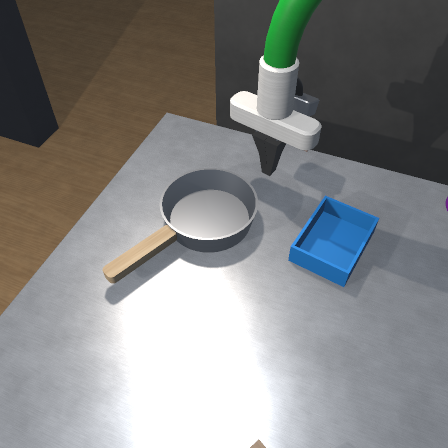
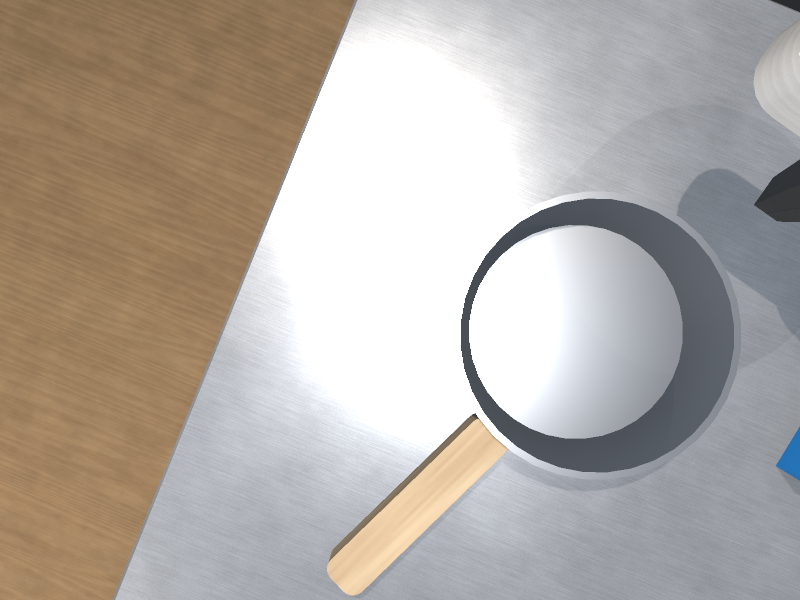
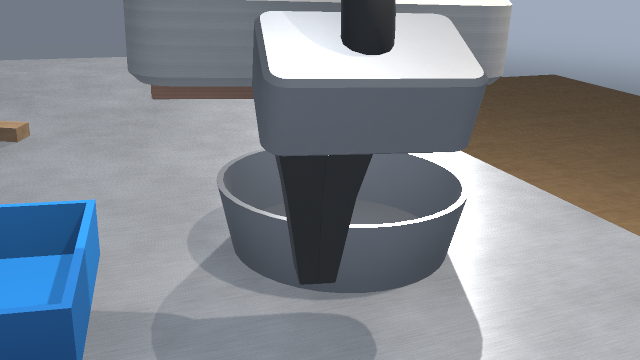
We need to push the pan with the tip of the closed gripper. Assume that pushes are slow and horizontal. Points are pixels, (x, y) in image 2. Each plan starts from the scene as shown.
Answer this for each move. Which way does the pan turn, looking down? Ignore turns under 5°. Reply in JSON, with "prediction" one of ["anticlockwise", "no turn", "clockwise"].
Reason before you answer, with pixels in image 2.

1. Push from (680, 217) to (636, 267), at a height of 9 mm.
Center of mass: (569, 343)
Looking along the push, its line passes 1 mm left of the center of mass.
That leaves almost no lever to turn it.
Answer: {"prediction": "no turn"}

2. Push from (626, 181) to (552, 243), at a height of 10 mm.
Center of mass: (569, 343)
Looking along the push, its line passes 46 mm right of the center of mass.
Pushing on the right turns it counterclockwise.
Answer: {"prediction": "anticlockwise"}

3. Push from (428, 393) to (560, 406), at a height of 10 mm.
Center of mass: (569, 343)
Looking along the push, its line passes 34 mm right of the center of mass.
Pushing on the right turns it counterclockwise.
Answer: {"prediction": "anticlockwise"}
